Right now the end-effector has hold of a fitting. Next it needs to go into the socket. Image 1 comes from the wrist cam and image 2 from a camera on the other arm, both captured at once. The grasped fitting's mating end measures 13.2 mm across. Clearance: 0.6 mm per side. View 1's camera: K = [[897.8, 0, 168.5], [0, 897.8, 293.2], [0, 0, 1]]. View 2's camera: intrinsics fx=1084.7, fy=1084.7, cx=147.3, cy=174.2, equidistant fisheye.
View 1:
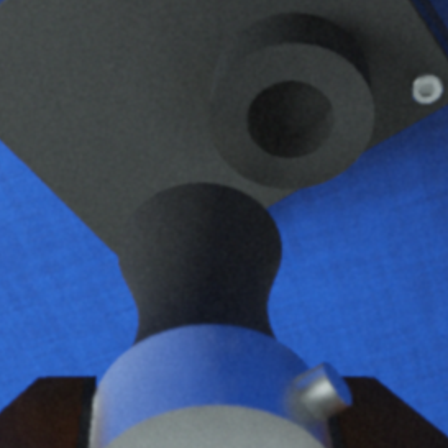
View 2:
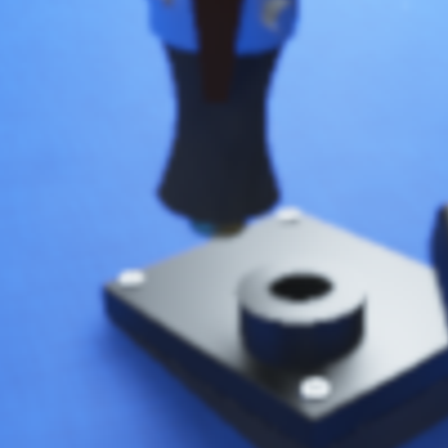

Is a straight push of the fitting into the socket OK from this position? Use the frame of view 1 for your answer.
Not yet. Swing the fitting's back end 6.1° to the left and 5.2° away from the viewer, pivoting on its tip. Move the fitting 13.6 mm to the right and 17.2 mm toward the viewer. Then push it straight in.
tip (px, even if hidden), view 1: [198, 229]
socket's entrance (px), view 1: [290, 120]
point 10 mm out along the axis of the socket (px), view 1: [289, 153]
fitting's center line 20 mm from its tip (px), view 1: [202, 298]
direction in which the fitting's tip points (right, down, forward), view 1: [0.00, -0.58, 0.81]
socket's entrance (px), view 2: [301, 287]
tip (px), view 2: [218, 224]
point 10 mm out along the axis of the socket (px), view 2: [300, 243]
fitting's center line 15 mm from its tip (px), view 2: [219, 163]
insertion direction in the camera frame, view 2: [0.09, 0.92, 0.38]
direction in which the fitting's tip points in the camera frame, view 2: [0.01, 0.88, 0.48]
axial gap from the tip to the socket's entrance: 8.5 mm
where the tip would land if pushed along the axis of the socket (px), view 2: [220, 260]
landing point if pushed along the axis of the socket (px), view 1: [202, 201]
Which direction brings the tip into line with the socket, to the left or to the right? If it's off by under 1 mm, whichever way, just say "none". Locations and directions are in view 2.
right
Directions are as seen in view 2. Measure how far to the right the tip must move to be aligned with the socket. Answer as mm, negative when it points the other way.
16.8
